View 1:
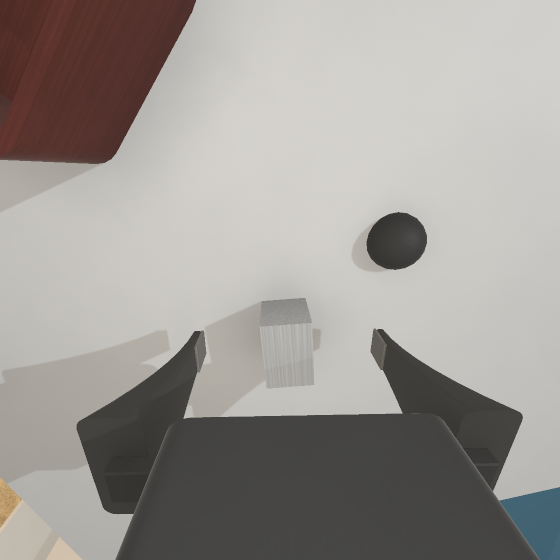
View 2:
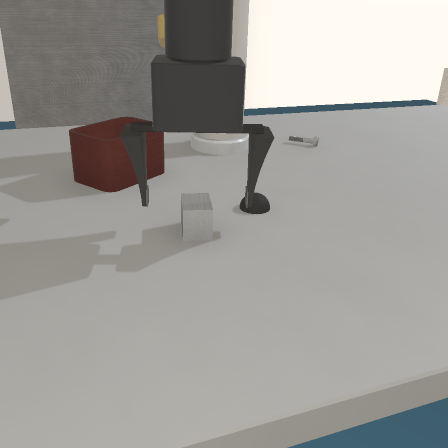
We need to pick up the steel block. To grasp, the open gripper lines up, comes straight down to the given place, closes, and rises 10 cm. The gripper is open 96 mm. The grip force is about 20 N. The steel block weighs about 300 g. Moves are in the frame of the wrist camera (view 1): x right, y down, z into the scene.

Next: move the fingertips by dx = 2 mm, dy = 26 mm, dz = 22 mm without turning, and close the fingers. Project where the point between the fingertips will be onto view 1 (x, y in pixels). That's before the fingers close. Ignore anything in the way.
(290, 373)

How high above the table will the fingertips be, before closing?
15 mm

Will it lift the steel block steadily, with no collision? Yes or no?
Yes

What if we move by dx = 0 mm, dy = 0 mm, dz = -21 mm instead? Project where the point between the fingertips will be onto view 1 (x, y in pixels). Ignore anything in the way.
(290, 350)

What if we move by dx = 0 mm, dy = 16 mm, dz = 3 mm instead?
(288, 367)

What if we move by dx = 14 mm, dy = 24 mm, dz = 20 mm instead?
(309, 370)
